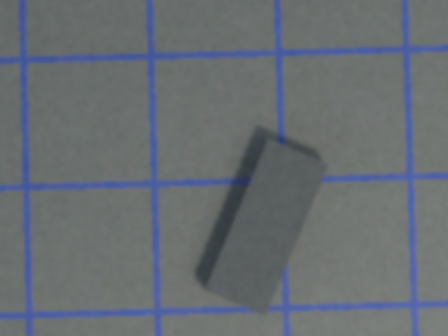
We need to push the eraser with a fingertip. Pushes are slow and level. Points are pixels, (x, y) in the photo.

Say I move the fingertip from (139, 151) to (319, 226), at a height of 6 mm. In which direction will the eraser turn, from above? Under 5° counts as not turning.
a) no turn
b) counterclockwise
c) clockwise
c
